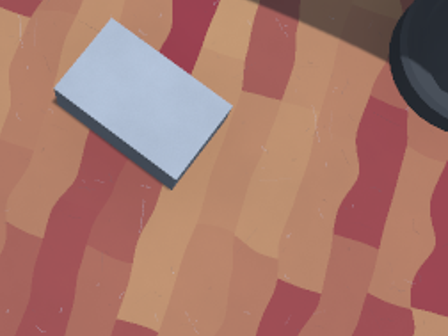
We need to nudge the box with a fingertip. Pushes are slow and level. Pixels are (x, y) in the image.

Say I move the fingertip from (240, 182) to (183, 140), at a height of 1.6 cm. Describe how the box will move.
It slides along with almost no turn.
